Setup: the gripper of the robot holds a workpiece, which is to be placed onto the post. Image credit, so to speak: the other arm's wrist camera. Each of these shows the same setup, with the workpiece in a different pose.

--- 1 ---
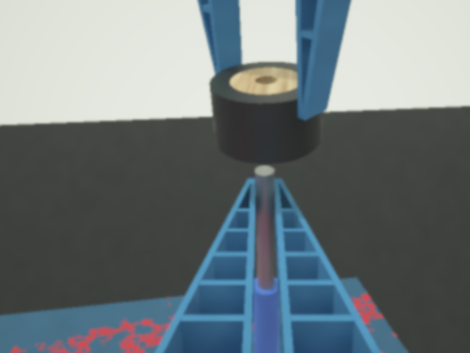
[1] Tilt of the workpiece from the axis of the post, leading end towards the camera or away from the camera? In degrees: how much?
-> Away, 1 degree

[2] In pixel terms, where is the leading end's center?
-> [268, 137]

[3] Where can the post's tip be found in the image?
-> [264, 170]

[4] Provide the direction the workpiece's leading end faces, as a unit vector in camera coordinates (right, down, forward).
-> [0.04, 0.86, 0.52]

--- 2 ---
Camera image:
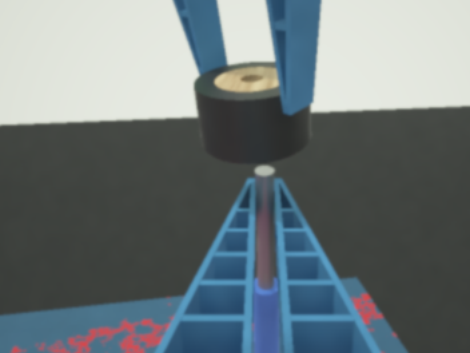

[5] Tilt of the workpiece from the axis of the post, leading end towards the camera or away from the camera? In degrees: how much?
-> Towards, 1 degree

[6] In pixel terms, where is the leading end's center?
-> [256, 138]

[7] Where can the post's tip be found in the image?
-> [264, 170]

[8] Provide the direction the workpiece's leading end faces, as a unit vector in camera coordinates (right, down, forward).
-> [0.07, 0.87, 0.48]

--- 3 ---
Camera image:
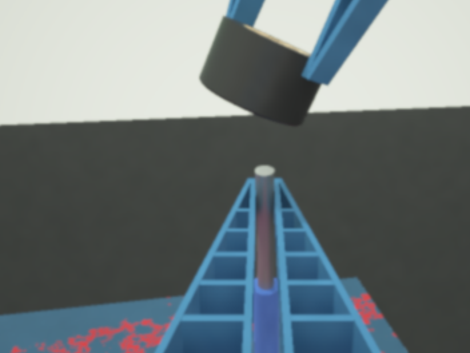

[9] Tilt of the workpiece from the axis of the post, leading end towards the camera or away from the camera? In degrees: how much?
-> Towards, 11 degrees

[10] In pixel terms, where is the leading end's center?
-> [251, 101]

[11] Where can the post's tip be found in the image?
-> [264, 170]

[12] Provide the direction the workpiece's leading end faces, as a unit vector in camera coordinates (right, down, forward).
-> [-0.40, 0.87, 0.28]

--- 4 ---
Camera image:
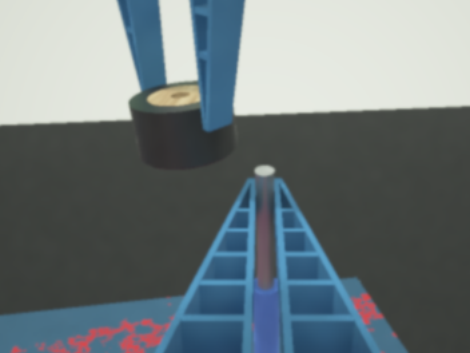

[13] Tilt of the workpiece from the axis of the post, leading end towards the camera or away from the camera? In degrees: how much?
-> Towards, 4 degrees

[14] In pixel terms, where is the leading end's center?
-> [189, 148]

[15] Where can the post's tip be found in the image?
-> [264, 170]

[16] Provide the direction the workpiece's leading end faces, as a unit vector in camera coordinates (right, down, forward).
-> [0.08, 0.90, 0.43]

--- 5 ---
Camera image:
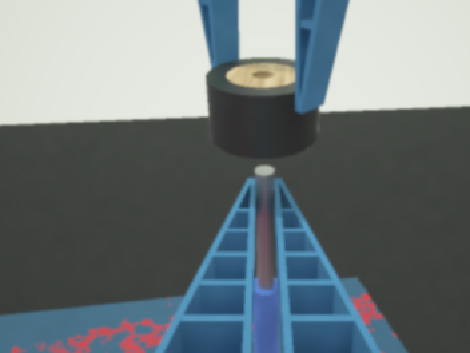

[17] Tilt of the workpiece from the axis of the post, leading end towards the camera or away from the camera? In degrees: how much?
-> 0 degrees

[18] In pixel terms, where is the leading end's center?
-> [264, 134]

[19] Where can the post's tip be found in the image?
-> [264, 170]

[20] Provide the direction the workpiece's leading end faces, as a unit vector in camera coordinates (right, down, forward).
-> [0.01, 0.87, 0.50]

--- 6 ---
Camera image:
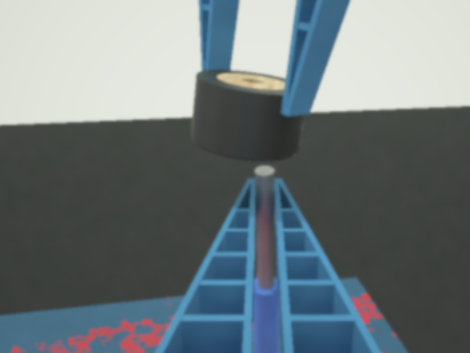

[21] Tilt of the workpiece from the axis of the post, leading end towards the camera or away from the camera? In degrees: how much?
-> Towards, 10 degrees

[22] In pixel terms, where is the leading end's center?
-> [245, 142]

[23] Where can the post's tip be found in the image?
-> [264, 170]

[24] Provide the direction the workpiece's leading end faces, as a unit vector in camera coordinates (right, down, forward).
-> [-0.13, 0.93, 0.34]

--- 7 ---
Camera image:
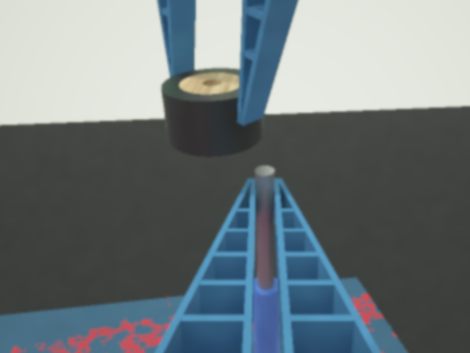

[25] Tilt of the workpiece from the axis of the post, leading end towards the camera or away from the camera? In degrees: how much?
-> Towards, 1 degree

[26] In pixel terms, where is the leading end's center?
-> [216, 135]

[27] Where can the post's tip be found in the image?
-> [264, 170]

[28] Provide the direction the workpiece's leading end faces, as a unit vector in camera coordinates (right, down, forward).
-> [0.03, 0.88, 0.48]

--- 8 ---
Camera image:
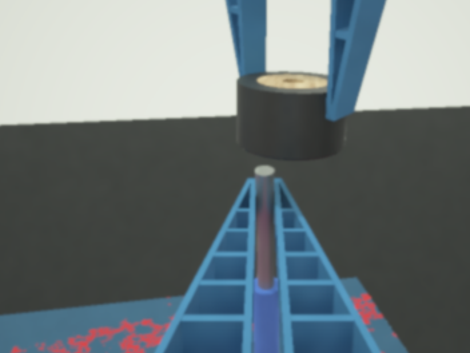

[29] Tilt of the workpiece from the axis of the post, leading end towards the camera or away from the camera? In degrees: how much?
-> Towards, 9 degrees

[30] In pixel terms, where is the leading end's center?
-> [290, 142]

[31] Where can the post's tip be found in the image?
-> [264, 170]

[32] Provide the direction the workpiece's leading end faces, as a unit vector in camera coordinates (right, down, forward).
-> [-0.02, 0.93, 0.36]
